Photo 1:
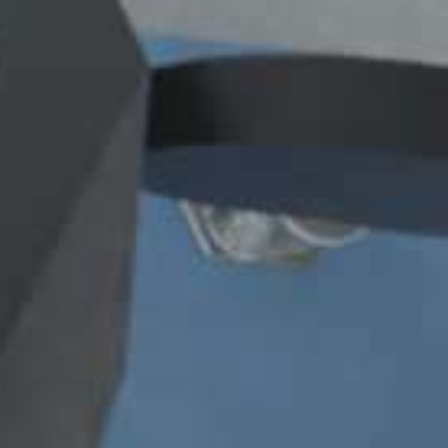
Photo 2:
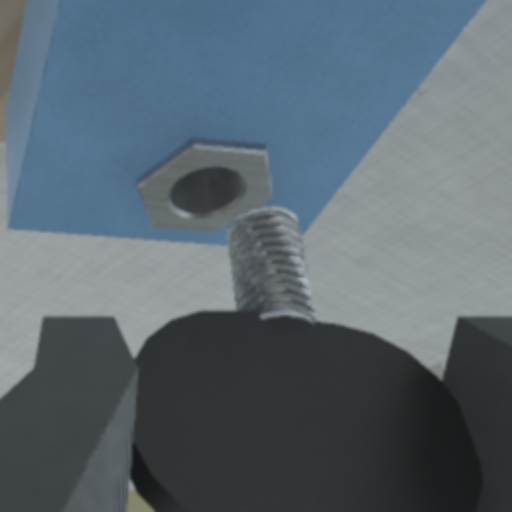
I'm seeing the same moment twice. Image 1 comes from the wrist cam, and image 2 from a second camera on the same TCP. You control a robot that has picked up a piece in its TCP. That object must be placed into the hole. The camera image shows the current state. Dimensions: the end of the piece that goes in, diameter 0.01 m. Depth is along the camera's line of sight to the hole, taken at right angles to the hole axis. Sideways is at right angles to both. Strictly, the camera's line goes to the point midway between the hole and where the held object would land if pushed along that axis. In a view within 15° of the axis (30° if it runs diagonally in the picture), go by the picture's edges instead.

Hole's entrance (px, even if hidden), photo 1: [264, 173]
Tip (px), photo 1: [251, 211]
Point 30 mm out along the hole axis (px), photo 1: [362, 106]
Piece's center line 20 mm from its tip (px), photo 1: [335, 183]
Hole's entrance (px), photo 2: [206, 193]
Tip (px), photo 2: [262, 227]
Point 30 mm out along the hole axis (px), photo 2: [236, 362]
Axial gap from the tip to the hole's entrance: 11.4 mm
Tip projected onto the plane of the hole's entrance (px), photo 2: [249, 167]
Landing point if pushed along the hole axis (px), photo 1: [222, 228]

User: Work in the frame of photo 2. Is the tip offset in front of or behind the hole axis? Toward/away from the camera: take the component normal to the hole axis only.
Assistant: In front

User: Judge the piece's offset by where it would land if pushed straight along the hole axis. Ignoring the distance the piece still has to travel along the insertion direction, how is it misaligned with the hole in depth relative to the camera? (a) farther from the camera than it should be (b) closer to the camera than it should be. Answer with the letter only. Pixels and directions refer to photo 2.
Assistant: b

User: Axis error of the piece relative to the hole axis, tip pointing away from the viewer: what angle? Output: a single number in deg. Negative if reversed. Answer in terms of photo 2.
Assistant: 4.2

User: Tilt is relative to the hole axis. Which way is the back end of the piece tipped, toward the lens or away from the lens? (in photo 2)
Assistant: Toward the lens

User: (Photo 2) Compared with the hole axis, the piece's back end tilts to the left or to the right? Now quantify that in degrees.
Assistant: 3.0° left

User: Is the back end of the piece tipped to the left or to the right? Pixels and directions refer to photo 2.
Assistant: left

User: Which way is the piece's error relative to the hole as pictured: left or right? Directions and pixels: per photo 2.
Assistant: Right

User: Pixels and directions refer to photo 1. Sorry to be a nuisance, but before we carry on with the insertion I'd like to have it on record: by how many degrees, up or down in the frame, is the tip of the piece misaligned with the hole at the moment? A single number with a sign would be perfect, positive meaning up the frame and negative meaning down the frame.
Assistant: +2.7°
